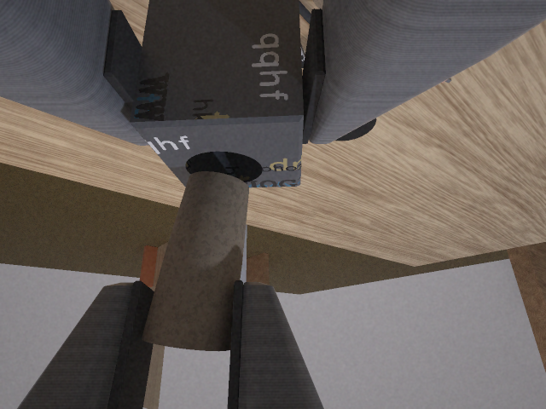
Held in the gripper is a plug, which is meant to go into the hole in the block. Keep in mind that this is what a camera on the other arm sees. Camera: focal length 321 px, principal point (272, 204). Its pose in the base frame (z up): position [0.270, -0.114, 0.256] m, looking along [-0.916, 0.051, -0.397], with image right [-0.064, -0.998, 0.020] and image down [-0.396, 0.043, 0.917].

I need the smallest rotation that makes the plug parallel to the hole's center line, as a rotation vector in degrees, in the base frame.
[8, -1, 1]
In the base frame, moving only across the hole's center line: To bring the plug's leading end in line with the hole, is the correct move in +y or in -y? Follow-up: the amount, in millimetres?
-y, 2.2 mm
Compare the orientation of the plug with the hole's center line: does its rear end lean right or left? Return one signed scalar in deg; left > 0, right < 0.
7.7
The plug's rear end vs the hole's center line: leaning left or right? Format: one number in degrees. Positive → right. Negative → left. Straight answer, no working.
-7.7
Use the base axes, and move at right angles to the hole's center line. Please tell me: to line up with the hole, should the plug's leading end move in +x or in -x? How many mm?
+x, 4.4 mm
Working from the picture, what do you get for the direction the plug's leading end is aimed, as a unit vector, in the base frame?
[0.06, -0.15, -0.99]
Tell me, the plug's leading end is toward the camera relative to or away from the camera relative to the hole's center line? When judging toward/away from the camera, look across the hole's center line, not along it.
Away
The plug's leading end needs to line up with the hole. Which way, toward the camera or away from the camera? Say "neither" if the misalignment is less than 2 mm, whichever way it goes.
Toward
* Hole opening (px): (224, 169)
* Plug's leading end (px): (219, 184)
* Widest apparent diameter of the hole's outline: 77 px
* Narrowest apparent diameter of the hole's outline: 32 px
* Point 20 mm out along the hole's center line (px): (220, 251)
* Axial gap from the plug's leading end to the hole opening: 2.1 mm
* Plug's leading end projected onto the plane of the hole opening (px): (219, 177)
